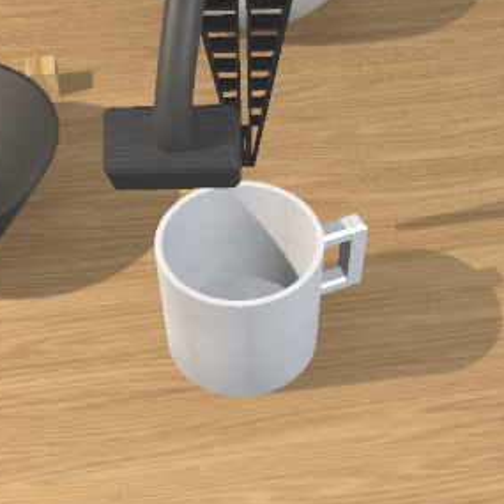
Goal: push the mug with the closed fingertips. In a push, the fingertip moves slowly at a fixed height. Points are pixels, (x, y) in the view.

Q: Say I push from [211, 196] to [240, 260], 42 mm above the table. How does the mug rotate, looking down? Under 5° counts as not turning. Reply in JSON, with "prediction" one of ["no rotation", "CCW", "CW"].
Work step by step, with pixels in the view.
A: In the view, it goes mostly down.
The center of mass is at [251, 294]. Projected to the push's height, it's at [250, 282].
The push's line passes through the center of mass.
Pushing down, through the center of mass, slides it with almost no turn.
Answer: {"prediction": "no rotation"}
